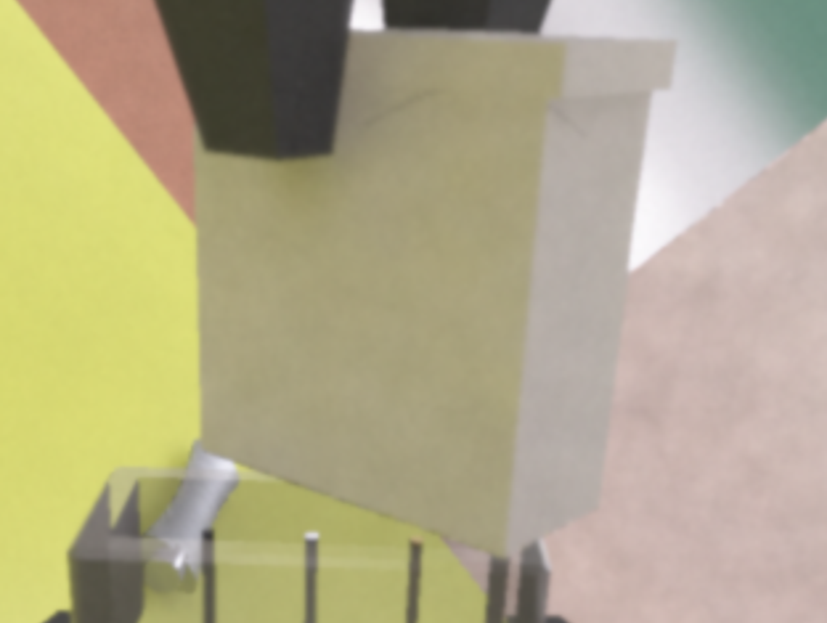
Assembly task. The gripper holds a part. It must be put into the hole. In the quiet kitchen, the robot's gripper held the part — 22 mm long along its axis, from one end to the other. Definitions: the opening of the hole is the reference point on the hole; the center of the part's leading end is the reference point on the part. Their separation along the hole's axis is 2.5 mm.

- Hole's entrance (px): (312, 511)
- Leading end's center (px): (389, 481)
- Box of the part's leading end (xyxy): [201, 421, 598, 561]
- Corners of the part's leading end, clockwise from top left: (201, 454), (301, 421), (598, 512), (504, 561)
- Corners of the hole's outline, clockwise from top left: (138, 476), (495, 488), (510, 550), (108, 536)
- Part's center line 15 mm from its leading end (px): (402, 197)
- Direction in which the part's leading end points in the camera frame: [-0.01, 0.90, 0.43]
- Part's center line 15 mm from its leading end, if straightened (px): (402, 197)
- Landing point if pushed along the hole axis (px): (387, 524)
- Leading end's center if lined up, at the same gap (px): (313, 469)
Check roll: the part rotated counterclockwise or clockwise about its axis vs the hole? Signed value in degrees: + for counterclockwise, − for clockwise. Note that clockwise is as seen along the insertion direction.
-39.7
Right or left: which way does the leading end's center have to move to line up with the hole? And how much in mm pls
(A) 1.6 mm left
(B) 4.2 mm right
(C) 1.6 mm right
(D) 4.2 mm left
D
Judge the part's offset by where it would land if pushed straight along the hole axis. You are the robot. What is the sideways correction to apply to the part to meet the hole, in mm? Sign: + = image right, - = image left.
-4.2 mm
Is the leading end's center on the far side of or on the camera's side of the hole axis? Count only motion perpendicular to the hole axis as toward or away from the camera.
Camera's side
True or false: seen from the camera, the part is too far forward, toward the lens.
True
